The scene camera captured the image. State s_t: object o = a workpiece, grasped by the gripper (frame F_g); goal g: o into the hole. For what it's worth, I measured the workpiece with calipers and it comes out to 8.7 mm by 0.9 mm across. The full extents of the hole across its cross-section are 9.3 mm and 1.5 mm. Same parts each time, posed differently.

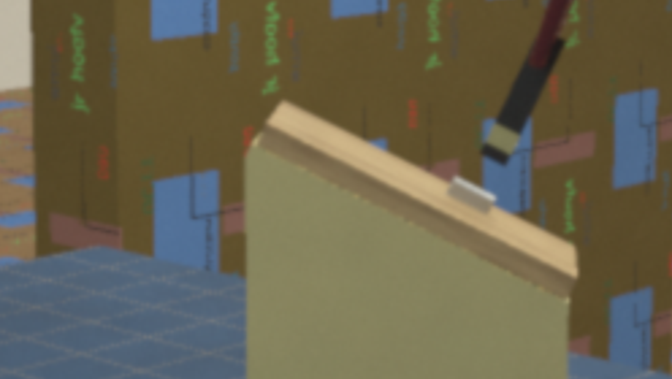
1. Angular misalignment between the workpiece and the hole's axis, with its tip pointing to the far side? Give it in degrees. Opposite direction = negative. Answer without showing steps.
-2

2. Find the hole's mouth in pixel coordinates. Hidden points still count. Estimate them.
(474, 187)

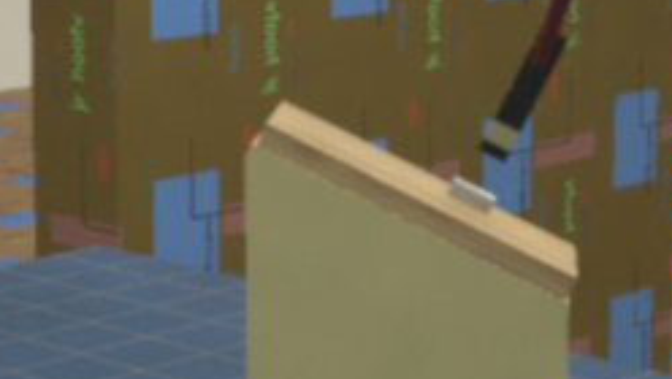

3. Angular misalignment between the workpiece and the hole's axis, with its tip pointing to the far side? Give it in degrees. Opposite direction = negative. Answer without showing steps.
0

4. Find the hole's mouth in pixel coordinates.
(474, 187)

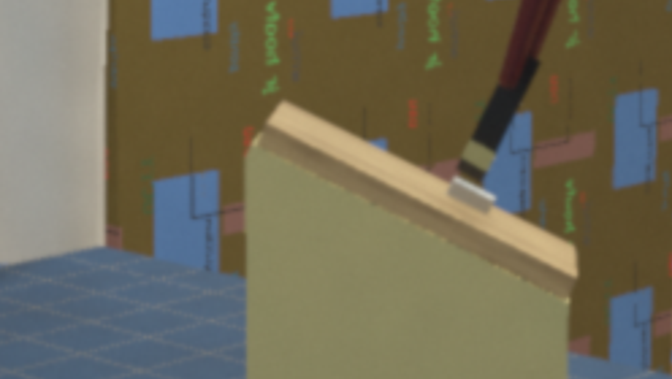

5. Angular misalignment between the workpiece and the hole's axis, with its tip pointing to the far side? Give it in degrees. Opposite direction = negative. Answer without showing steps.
10

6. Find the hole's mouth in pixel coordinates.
(474, 187)
